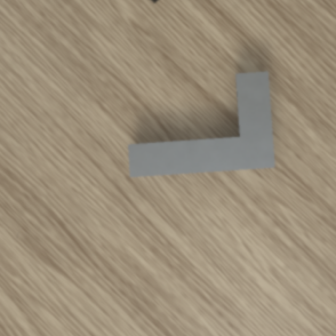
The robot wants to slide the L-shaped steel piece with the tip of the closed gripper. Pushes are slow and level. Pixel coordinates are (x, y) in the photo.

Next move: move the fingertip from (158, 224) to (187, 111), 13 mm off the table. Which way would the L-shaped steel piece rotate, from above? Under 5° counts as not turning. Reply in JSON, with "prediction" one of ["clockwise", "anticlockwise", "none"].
{"prediction": "clockwise"}
